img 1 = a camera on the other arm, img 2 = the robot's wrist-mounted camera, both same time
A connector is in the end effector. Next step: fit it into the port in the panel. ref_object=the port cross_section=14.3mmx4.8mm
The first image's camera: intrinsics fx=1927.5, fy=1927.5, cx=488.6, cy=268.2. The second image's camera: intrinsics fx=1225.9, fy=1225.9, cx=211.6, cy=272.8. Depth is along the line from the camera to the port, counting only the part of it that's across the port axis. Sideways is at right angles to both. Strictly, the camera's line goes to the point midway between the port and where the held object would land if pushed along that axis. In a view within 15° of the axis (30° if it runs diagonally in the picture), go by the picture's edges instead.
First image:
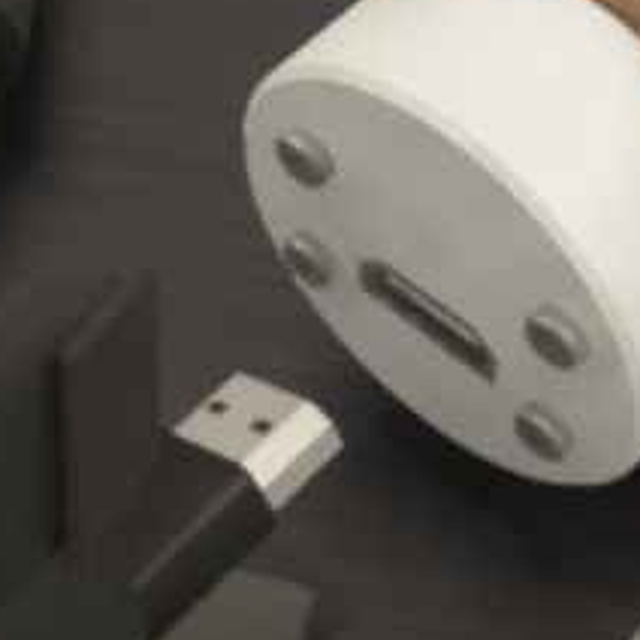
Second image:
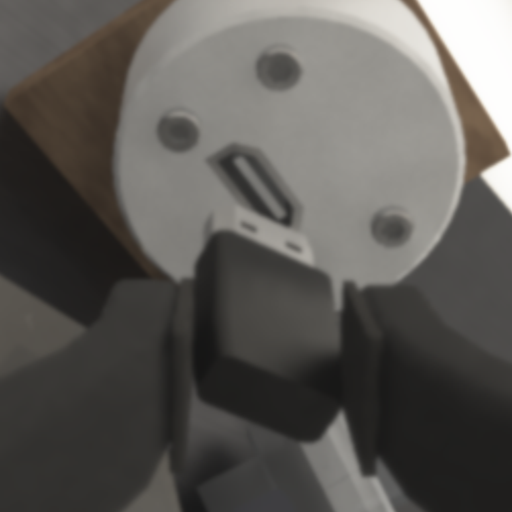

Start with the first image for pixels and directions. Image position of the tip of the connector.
(283, 403)
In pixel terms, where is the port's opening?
(427, 315)
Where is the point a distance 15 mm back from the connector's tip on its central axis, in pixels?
(160, 518)
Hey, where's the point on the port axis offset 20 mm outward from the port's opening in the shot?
(277, 458)
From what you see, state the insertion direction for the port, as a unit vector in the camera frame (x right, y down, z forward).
[0.64, -0.61, 0.46]
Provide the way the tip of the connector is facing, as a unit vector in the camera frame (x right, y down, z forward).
[0.64, -0.61, 0.47]
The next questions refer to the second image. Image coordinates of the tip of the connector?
(261, 233)
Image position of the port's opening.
(260, 191)
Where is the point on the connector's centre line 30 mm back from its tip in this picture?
(268, 382)
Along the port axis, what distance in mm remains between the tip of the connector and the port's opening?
16 mm
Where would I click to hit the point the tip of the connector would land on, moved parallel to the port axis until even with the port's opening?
(259, 170)
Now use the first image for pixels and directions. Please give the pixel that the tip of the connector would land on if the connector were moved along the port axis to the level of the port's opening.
(405, 289)
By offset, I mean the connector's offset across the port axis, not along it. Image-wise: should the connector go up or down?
Down
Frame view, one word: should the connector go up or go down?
down
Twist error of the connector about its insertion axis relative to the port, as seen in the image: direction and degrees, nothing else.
counterclockwise 28°
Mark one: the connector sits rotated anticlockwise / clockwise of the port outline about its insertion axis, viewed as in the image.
anticlockwise
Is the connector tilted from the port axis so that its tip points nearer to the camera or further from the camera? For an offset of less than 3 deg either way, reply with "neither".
neither
